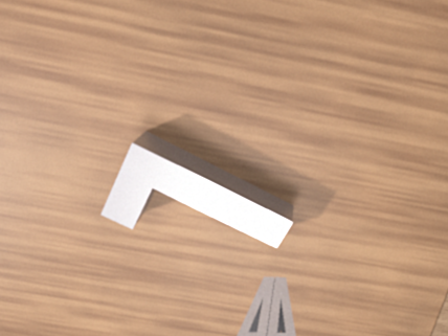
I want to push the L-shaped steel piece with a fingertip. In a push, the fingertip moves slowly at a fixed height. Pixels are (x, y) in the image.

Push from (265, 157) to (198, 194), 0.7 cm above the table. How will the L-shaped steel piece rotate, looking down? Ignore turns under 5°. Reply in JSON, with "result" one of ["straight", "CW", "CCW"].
{"result": "CW"}
